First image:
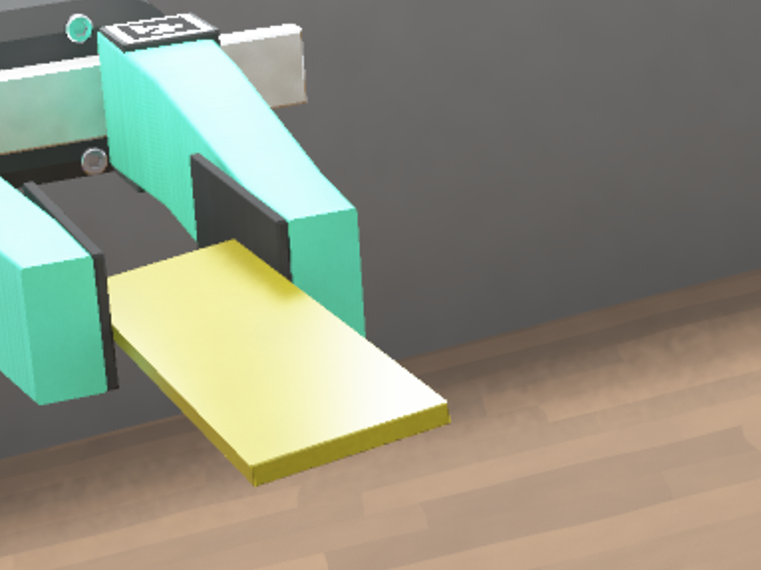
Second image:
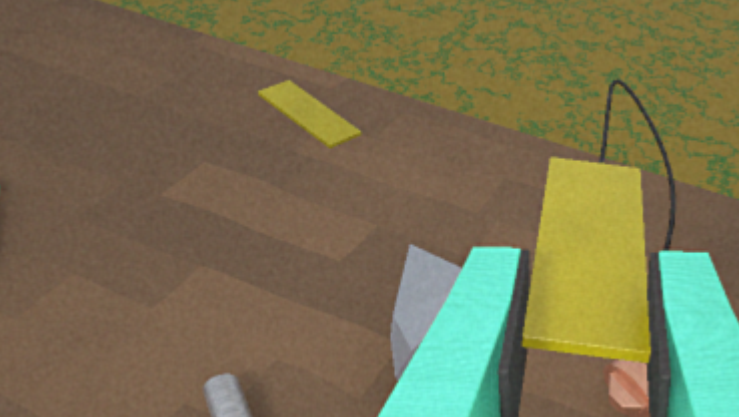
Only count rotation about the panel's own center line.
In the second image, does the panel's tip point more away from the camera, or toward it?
Away
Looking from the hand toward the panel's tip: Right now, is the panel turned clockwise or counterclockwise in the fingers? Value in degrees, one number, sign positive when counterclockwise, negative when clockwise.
-6.8
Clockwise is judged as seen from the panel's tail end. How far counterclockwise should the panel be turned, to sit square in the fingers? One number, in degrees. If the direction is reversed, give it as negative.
6.8
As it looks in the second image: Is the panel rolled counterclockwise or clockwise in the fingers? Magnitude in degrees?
Clockwise, 6.8 degrees
